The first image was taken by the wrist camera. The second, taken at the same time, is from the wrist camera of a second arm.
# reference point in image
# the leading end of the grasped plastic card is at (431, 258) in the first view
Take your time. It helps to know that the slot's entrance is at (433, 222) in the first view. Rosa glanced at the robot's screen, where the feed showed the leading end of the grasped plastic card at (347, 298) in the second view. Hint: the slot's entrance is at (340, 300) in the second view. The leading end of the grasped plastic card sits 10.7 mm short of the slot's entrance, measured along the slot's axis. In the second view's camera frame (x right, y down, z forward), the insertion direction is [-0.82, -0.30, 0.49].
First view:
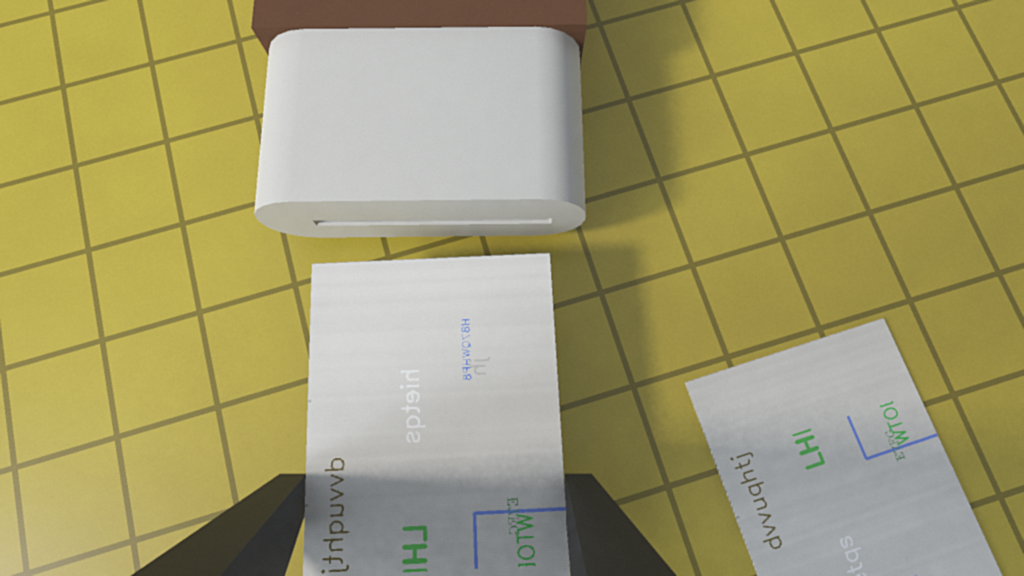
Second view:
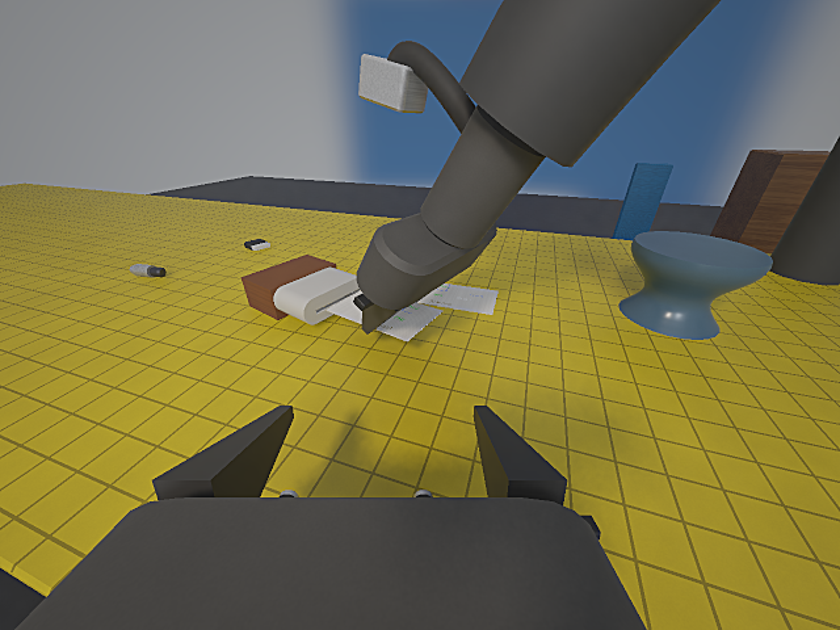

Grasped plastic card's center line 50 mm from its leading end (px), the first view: (435, 487)
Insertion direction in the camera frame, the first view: [-0.01, -0.97, 0.24]
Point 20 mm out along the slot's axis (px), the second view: (355, 306)
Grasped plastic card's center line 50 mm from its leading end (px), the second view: (390, 312)
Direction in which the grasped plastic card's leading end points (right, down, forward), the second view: [-0.84, -0.28, 0.47]
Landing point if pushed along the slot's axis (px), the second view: (339, 295)
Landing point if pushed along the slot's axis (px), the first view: (432, 214)

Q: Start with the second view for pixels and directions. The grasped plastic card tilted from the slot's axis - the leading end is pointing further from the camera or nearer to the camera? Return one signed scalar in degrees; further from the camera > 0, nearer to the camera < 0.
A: -1

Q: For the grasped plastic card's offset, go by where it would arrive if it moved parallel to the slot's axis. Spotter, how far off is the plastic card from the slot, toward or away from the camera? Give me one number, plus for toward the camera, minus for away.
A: +2.9 mm

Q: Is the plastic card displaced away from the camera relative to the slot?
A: No

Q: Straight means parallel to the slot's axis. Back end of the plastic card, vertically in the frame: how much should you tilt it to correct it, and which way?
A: 2°, down

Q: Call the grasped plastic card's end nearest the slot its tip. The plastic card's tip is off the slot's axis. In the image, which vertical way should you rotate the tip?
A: Up
